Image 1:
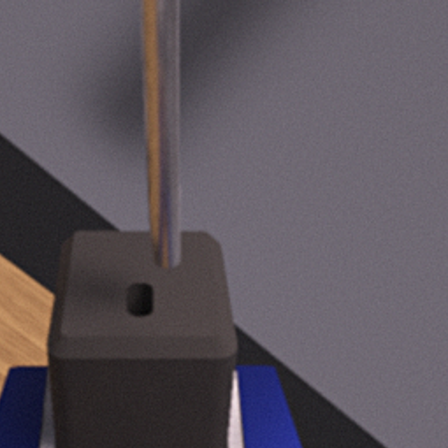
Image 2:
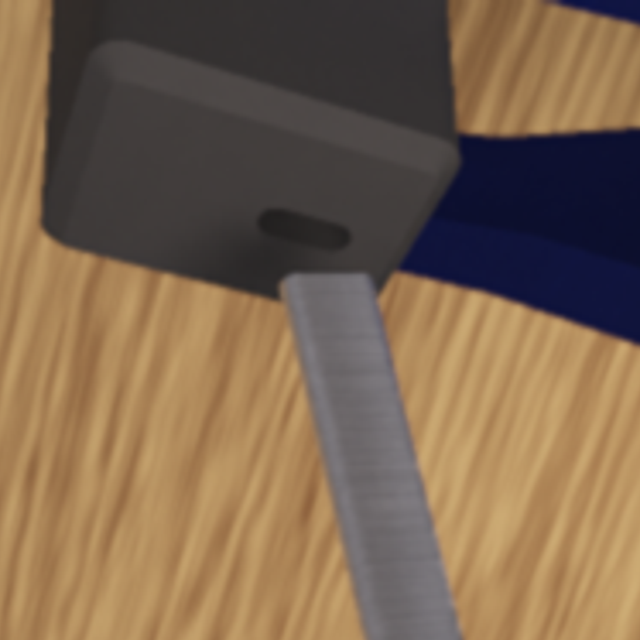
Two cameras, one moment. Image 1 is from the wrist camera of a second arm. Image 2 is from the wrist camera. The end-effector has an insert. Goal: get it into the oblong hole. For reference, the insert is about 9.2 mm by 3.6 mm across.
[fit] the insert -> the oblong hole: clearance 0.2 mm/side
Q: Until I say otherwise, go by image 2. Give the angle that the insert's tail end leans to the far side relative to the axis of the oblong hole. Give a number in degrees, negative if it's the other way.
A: 7

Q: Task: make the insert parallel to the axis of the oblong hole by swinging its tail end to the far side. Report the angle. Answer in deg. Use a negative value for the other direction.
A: -7

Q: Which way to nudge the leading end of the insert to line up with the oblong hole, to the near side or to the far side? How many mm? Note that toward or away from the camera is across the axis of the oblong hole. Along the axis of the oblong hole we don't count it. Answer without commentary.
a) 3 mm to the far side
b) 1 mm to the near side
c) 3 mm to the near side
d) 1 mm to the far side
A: a

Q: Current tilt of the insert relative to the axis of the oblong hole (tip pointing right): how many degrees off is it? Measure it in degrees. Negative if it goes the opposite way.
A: -11

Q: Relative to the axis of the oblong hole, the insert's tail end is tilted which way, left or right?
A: Right

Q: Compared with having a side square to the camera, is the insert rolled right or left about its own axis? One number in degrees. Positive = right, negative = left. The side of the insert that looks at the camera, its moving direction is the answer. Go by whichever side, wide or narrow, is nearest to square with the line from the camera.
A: 24

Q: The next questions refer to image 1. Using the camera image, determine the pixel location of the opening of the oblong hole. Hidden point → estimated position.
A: x=140, y=299

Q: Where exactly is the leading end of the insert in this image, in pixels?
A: x=164, y=247

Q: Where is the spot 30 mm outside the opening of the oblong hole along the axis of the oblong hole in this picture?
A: x=139, y=87

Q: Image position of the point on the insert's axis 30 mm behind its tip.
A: x=159, y=31

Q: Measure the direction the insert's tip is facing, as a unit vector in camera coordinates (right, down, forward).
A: [0.04, 0.61, 0.79]

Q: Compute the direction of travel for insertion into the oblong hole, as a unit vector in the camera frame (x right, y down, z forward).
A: [0.00, 0.77, 0.64]

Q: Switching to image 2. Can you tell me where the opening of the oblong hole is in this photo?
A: x=304, y=230

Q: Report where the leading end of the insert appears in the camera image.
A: x=326, y=282

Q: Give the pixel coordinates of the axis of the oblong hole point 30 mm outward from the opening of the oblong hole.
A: x=311, y=492

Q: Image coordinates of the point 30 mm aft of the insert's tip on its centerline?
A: x=396, y=571

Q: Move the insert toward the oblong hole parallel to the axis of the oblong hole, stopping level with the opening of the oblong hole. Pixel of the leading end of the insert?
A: x=323, y=208

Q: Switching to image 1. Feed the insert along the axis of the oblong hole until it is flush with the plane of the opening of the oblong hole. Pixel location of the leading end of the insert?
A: x=163, y=301
